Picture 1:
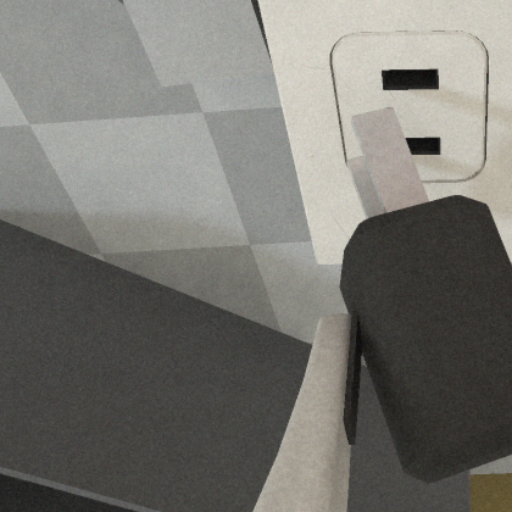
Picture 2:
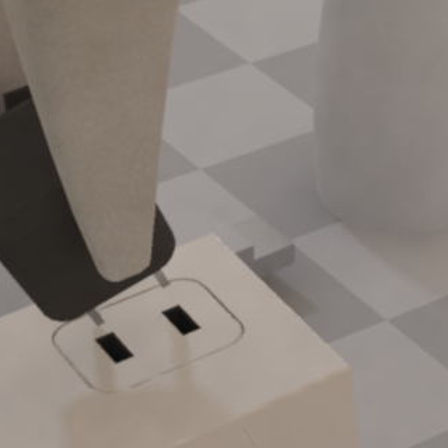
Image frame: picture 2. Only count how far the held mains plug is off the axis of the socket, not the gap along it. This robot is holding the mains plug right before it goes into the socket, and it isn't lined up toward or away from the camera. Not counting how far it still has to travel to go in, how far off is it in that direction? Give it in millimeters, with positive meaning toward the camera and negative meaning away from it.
-6 mm
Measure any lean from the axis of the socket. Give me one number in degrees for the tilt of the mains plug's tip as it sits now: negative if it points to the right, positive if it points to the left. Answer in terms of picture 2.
-13°
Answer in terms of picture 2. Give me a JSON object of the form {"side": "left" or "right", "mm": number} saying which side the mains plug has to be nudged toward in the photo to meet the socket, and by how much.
{"side": "right", "mm": 2}
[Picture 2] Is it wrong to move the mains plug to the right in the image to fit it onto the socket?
No
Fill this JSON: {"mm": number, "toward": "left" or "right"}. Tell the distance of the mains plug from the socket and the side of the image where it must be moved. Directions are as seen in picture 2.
{"mm": 2, "toward": "right"}
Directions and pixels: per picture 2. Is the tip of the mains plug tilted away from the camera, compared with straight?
Yes
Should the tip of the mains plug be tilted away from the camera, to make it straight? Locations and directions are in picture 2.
No
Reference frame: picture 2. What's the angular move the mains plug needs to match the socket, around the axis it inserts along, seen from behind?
7 degrees counterclockwise
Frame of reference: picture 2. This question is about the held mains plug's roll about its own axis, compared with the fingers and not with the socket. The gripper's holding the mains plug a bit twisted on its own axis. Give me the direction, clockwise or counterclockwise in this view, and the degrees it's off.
Clockwise, 11°
